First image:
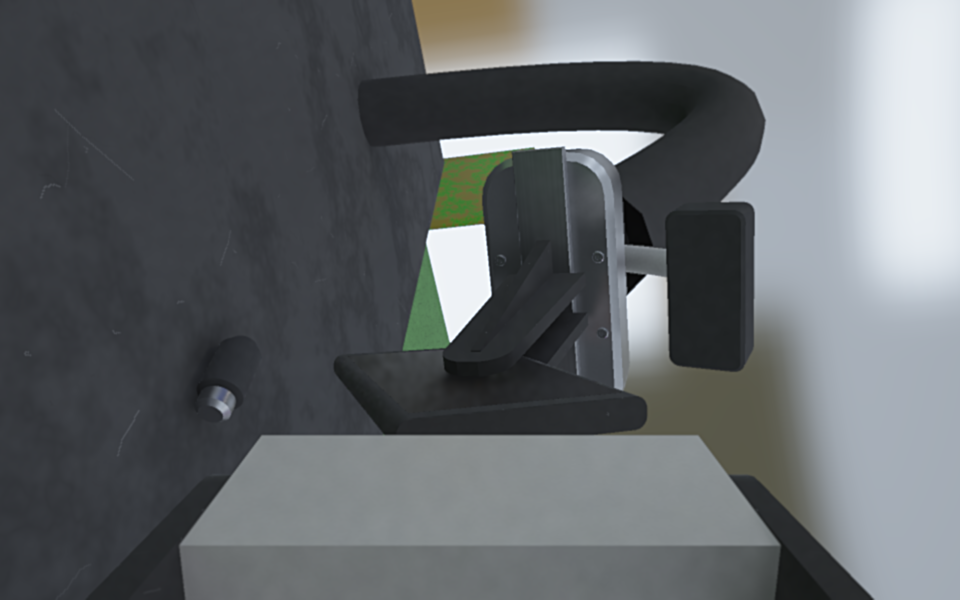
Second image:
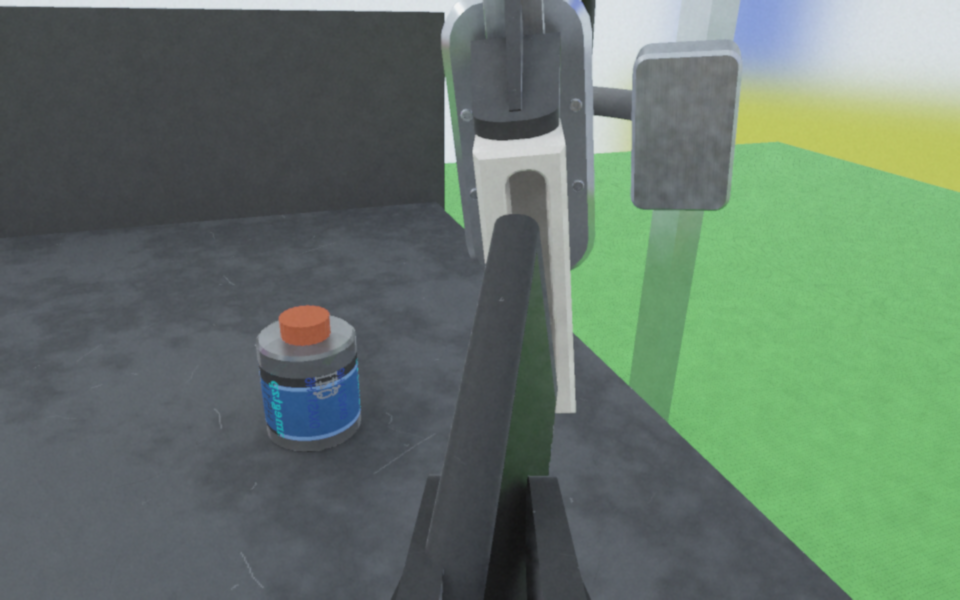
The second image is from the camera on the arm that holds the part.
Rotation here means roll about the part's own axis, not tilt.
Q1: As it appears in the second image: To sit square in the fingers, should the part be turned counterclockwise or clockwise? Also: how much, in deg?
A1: 8° clockwise
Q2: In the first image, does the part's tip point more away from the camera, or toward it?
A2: toward
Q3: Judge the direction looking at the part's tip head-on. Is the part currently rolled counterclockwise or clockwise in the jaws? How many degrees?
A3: 8° clockwise
